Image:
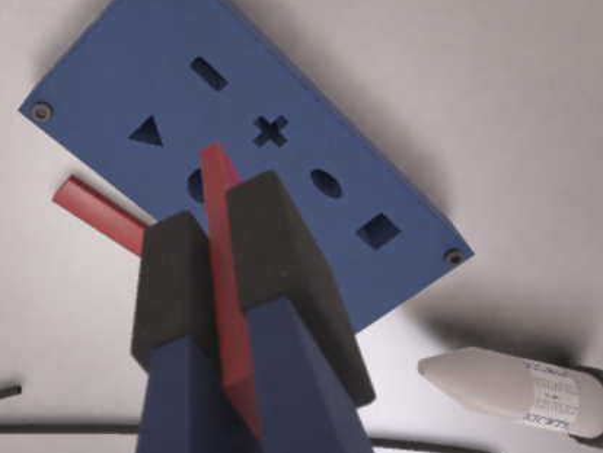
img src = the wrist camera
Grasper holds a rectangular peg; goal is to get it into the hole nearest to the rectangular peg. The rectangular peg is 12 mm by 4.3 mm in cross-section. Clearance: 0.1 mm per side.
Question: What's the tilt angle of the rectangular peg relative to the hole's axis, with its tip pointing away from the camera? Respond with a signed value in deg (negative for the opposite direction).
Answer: 3
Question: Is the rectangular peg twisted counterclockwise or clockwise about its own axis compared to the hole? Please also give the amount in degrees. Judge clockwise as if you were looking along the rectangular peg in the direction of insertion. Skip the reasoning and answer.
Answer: Clockwise, 17 degrees
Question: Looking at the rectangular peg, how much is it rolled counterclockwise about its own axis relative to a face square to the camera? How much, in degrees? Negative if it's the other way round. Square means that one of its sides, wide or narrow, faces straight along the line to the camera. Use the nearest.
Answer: 19
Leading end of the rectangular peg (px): [222, 171]
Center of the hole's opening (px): [208, 74]
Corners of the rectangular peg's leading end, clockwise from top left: [198, 151], [218, 141], [246, 190], [227, 200]
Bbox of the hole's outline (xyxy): [188, 54, 229, 93]
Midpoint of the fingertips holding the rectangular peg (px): [239, 250]
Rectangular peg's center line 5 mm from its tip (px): [225, 183]
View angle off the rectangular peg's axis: 27 degrees
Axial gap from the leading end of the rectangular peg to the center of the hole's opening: 58.6 mm
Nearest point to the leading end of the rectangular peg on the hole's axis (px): [217, 176]
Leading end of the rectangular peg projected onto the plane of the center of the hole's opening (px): [212, 70]
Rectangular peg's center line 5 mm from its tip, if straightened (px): [224, 184]
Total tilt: 4 degrees
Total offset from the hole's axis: 1.5 mm
